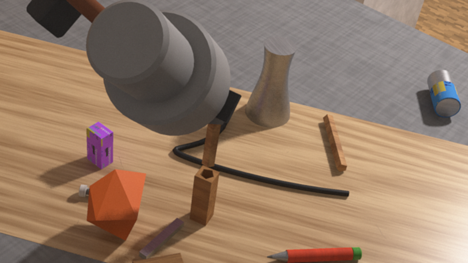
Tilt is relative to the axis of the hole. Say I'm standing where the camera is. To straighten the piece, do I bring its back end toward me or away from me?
Toward
